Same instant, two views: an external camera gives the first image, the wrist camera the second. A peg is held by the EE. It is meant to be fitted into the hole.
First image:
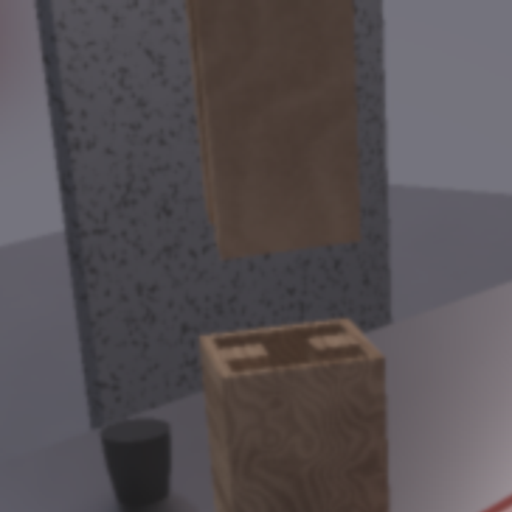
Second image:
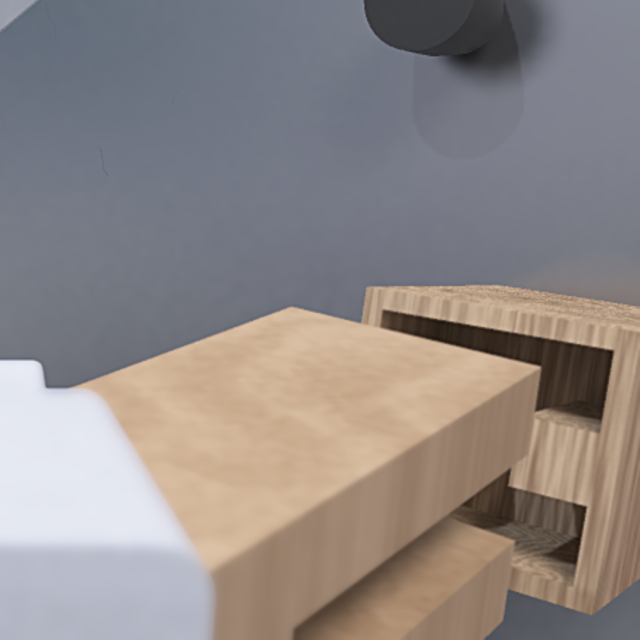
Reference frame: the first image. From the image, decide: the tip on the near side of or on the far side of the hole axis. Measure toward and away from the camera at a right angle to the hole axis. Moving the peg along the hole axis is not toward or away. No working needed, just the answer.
Far side

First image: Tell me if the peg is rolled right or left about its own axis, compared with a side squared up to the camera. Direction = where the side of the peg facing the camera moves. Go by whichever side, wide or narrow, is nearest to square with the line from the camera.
Right

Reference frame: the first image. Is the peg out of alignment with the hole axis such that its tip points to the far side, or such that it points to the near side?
Far side

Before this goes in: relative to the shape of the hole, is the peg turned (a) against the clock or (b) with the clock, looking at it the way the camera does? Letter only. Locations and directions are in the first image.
b

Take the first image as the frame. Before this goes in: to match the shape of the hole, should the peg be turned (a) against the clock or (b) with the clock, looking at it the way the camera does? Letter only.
a
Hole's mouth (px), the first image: (287, 346)
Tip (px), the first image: (280, 224)
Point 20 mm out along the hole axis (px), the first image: (283, 281)
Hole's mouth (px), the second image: (472, 441)
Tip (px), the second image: (392, 457)
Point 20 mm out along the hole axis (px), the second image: (430, 453)
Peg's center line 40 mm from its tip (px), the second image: (252, 543)
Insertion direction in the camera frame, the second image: [0.64, -0.01, 0.77]
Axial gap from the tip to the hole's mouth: 36.5 mm
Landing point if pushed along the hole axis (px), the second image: (475, 434)
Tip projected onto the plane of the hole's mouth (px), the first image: (288, 345)

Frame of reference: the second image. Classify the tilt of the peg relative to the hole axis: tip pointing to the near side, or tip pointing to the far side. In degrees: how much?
Near side, 7°

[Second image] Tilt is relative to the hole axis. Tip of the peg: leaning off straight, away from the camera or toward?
Toward

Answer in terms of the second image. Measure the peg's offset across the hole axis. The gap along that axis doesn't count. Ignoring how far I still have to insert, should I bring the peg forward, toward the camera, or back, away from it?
I should bring it back.

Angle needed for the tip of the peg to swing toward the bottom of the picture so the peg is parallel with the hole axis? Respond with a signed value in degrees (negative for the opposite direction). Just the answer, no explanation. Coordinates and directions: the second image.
8
